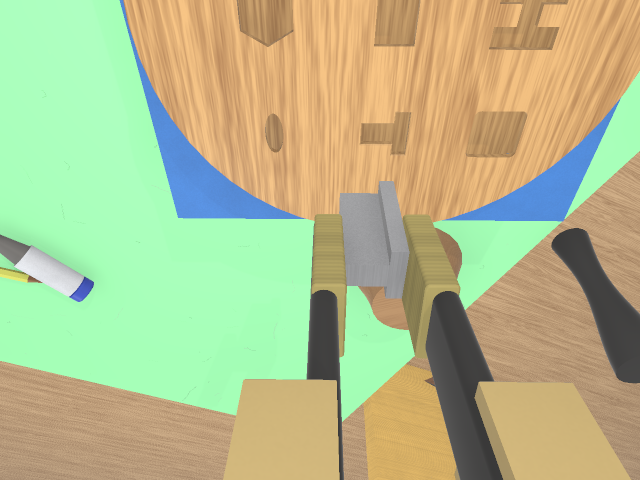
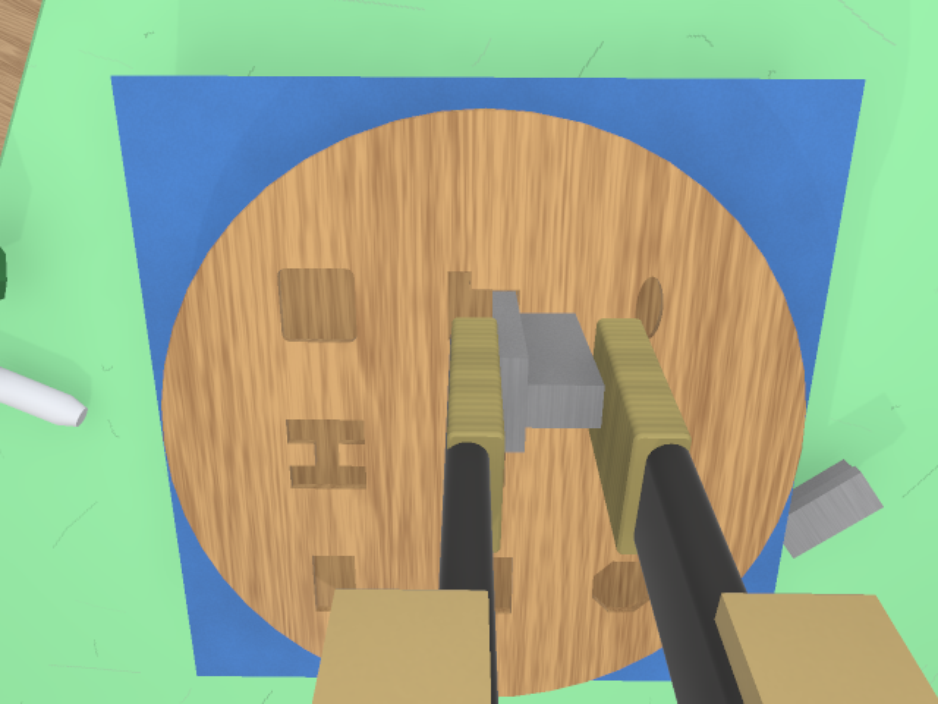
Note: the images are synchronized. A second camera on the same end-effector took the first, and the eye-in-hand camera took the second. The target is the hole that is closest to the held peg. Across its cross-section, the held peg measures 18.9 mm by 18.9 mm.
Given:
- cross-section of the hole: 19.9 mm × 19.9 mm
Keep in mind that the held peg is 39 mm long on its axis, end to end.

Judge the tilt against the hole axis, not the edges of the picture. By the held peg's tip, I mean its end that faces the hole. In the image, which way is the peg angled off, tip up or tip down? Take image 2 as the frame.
Tip up
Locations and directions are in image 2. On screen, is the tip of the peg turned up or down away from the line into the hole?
up
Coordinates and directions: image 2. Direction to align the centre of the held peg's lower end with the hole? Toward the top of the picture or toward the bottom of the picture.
Down
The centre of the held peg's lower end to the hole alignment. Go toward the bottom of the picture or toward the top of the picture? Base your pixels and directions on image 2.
Down
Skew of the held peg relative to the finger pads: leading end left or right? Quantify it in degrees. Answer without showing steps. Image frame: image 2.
0 degrees
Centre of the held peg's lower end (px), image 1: (365, 203)
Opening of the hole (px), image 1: (384, 134)
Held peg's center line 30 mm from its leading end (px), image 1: (371, 256)
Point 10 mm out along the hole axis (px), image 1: (387, 146)
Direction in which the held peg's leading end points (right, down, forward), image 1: [0.01, -0.62, 0.78]
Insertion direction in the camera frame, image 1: [0.01, -0.67, 0.75]
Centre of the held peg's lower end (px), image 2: (532, 330)
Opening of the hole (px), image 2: (483, 307)
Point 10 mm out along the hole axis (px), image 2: (483, 317)
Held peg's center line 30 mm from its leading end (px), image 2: (545, 385)
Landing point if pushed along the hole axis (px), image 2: (521, 287)
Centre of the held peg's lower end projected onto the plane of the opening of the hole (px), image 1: (359, 146)
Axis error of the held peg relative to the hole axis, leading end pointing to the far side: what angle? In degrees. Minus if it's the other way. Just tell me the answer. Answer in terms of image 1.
3
